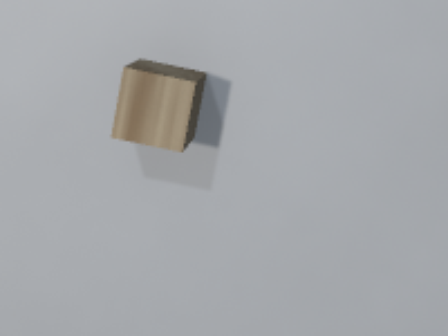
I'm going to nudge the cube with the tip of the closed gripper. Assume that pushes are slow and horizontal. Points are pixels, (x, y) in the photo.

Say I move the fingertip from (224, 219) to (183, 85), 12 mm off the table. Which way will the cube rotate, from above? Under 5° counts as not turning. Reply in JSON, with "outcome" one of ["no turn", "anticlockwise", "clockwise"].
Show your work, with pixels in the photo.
In the photo, it goes mostly up.
The center of mass is at (160, 104).
The push's line passes right of the center of mass.
Pushing up, right of the center of mass, turns it counterclockwise.
Answer: {"outcome": "anticlockwise"}
